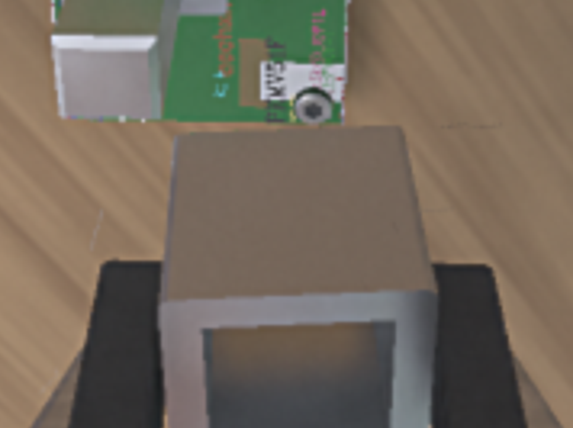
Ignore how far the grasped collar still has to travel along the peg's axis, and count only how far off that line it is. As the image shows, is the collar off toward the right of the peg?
Yes
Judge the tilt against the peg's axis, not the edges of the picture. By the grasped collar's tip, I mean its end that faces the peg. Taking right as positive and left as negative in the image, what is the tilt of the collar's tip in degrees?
-3°
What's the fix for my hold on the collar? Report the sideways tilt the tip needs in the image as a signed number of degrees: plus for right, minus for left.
3°
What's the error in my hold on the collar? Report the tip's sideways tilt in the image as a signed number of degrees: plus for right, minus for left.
-3°
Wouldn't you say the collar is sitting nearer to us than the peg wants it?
No
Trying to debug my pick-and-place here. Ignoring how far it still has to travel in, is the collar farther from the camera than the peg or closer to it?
Farther
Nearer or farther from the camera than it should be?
farther
